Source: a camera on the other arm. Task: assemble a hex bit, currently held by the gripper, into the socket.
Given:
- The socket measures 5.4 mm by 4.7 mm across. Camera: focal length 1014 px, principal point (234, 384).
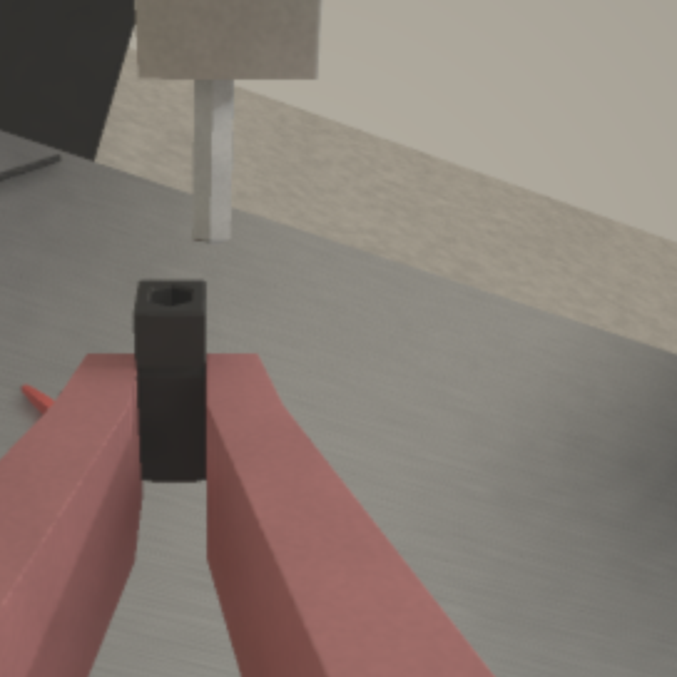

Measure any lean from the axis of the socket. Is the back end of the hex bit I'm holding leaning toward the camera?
No.
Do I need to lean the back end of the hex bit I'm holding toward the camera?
Yes.
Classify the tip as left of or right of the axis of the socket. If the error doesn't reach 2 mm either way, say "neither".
right
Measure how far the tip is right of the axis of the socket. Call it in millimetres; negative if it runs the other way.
4.7
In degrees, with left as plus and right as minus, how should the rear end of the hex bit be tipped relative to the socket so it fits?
+1.6°
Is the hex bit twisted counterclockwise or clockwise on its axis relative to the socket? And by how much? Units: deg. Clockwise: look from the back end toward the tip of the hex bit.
Can't tell exactly from this view: somewhere between 21.0° clockwise and 7.0° counterclockwise. A closer look or another angle would help.
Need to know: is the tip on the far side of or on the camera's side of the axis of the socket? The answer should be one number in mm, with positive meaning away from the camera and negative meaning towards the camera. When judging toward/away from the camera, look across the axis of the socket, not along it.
3.7
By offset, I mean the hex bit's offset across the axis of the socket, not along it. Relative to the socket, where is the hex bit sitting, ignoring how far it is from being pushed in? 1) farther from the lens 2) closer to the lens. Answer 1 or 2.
1
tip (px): (211, 240)
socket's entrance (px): (170, 295)
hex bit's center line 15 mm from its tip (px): (214, 103)
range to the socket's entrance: 11.6 cm
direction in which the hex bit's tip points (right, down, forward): [-0.03, 0.96, 0.27]
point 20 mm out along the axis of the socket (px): (166, 119)
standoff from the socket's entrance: 5.1 mm
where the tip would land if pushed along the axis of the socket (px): (211, 280)
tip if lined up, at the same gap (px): (169, 253)
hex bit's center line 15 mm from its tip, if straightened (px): (210, 108)
